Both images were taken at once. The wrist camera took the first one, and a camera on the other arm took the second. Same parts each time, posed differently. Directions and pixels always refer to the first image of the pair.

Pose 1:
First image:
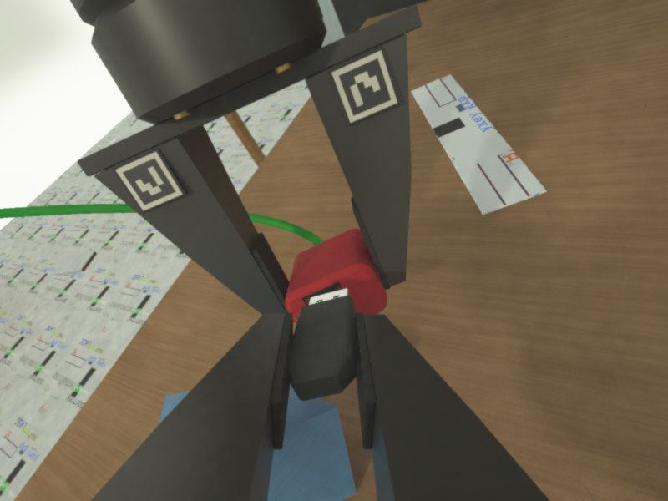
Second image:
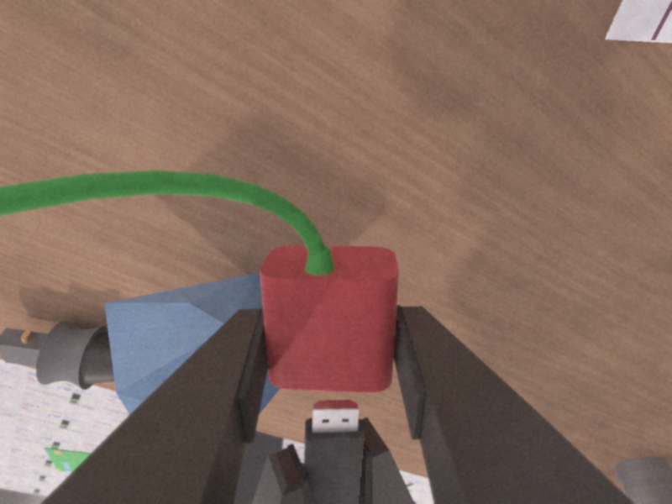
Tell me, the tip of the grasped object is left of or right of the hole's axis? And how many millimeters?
Right, 3 mm

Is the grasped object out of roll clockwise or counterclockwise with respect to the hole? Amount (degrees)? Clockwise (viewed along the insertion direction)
Clockwise, 8.4°

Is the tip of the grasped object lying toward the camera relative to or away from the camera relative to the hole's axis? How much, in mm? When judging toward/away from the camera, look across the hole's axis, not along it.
Toward, 4 mm
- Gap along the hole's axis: 7 mm

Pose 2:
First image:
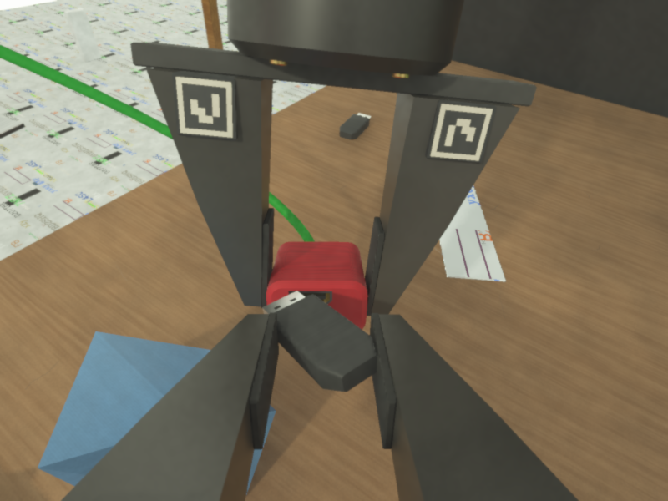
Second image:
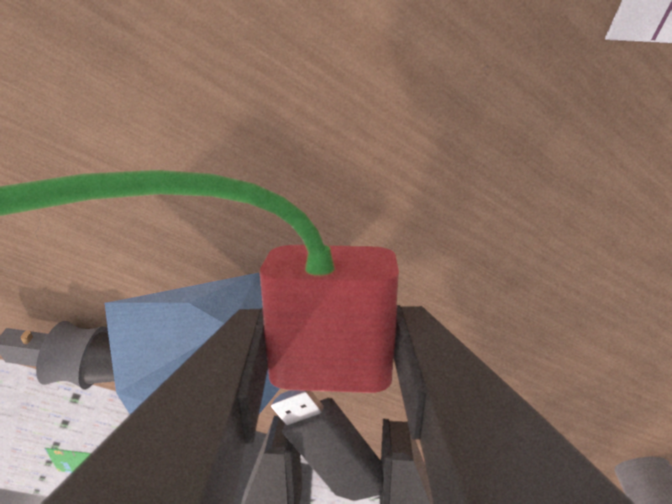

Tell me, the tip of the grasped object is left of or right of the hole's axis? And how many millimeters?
Left, 10 mm

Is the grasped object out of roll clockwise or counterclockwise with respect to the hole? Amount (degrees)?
Counterclockwise, 9.6°
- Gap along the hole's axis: 5 mm
